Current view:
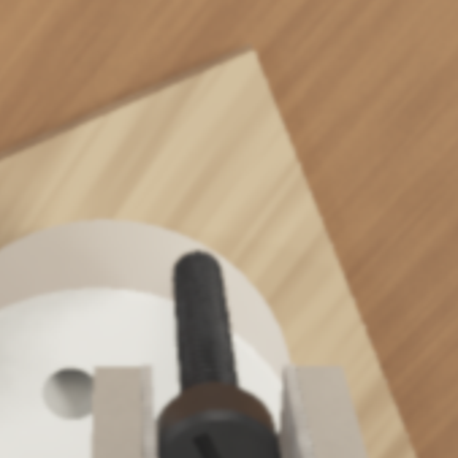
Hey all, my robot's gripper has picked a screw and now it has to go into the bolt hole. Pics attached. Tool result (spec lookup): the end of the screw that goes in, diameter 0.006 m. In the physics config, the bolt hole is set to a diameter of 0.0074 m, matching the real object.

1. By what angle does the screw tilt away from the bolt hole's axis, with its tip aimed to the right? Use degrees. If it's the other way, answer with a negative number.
-2
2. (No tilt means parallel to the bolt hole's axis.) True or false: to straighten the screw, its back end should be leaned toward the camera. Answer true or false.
true
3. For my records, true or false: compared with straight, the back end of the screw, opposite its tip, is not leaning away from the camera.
False
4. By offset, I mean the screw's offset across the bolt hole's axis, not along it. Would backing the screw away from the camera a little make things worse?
No
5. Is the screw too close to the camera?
Yes.
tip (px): (197, 272)
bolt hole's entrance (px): (71, 394)
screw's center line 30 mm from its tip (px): (211, 408)
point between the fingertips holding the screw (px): (214, 436)
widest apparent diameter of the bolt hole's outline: 59 px
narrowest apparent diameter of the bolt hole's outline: 53 px
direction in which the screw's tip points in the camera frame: [0.00, -0.52, 0.86]
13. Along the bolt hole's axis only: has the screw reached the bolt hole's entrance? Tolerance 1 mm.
no
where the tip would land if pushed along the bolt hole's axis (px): (195, 242)
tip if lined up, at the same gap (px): (66, 430)
